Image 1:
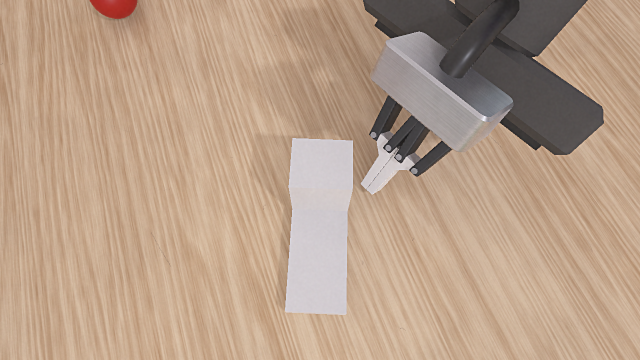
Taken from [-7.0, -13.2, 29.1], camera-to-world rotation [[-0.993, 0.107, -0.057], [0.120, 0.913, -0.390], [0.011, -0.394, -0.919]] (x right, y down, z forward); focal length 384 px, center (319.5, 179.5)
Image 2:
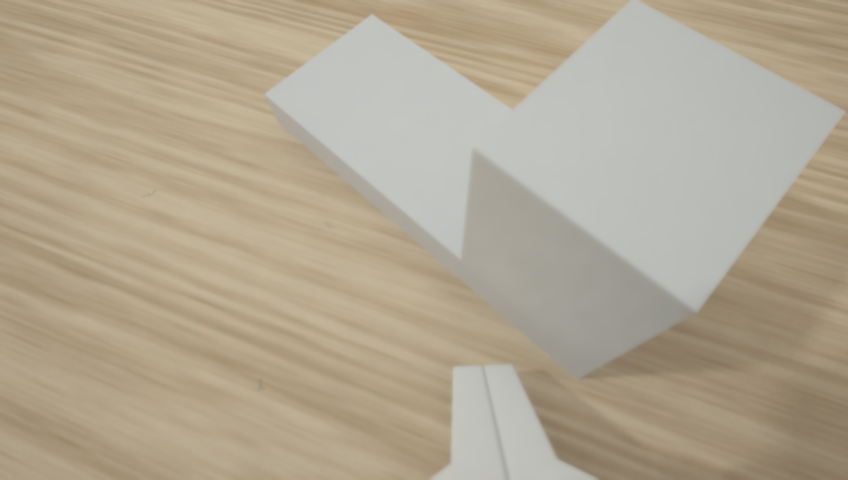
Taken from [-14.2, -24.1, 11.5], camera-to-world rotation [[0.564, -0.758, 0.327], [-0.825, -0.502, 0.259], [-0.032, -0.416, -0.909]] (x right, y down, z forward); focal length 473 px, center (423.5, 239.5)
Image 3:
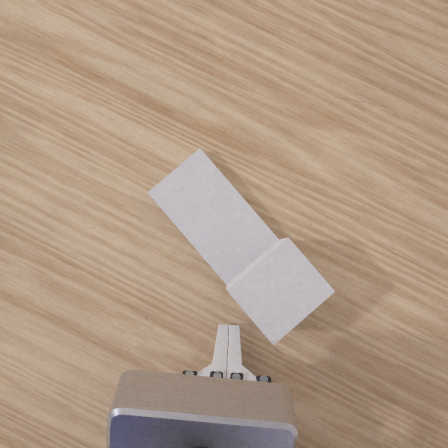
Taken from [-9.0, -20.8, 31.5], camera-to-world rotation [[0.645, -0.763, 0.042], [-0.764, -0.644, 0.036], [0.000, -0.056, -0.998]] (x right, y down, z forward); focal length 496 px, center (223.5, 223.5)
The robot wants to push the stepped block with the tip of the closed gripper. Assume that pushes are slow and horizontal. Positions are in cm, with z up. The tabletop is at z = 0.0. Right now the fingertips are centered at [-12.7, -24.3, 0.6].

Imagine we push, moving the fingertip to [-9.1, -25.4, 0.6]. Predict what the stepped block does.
It slides, and turns counterclockwise by about 25° (seen from above).

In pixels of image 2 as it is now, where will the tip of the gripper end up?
[604, 295]

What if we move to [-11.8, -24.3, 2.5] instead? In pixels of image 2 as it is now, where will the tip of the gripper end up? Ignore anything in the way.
[517, 345]

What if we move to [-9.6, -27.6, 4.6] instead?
[817, 316]

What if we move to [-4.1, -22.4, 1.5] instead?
[595, 79]
